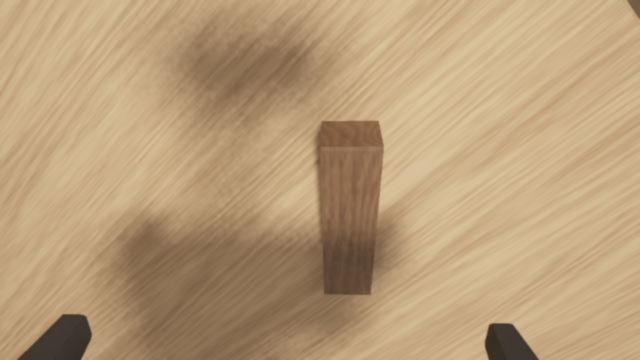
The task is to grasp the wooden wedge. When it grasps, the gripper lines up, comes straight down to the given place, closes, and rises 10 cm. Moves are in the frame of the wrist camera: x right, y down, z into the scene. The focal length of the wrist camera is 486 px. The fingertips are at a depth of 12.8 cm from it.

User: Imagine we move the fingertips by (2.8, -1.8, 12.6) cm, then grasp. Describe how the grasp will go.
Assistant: It's held firmly, and lifts cleanly.

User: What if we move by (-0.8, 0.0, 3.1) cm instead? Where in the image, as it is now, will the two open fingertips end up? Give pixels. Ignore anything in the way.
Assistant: (110, 296) and (429, 303)

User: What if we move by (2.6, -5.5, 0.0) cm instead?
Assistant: (185, 116) and (584, 122)

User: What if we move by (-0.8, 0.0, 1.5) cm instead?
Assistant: (86, 309) and (441, 317)
